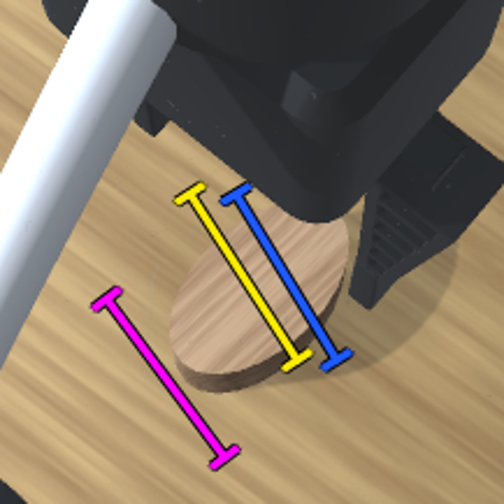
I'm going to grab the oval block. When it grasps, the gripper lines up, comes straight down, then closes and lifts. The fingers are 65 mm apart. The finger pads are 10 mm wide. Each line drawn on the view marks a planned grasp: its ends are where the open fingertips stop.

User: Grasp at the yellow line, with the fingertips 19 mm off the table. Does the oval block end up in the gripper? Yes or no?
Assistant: Yes
